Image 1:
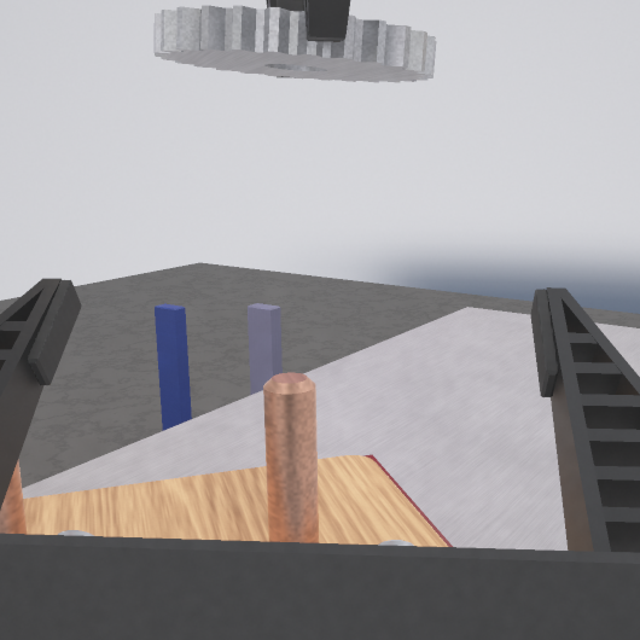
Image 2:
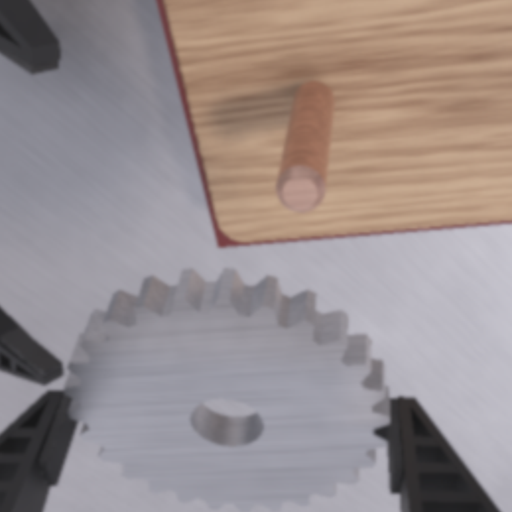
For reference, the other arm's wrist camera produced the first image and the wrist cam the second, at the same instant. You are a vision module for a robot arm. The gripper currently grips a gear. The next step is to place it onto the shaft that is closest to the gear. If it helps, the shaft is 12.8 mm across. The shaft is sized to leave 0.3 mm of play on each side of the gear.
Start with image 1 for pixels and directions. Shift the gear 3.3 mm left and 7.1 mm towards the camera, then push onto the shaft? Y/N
No. That move goes the wrong way. Swing the gear's tail end 4 degrees left, pivoting on its leading end. Move the gear 3.3 mm left and 7.1 mm away from the camera. Then slide it straight on.
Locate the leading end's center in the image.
(296, 67)
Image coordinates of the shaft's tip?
(289, 377)
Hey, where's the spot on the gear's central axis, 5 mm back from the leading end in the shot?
(297, 43)
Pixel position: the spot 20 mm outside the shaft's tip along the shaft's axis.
(287, 297)
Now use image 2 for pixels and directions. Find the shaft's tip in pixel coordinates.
(300, 193)
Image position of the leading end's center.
(232, 393)
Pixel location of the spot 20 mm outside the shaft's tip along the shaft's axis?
(293, 236)
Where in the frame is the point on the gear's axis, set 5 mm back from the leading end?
(228, 413)
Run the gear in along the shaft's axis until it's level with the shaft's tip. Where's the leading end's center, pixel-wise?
(271, 202)
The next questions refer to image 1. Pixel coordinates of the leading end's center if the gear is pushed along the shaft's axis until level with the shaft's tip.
(303, 386)
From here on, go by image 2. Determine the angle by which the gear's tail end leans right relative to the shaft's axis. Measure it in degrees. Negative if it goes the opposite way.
1
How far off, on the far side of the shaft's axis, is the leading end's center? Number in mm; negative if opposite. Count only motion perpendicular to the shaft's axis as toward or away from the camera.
3.9
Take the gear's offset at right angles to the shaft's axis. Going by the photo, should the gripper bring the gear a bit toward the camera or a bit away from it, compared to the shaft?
A bit toward the camera, 3.9 mm.
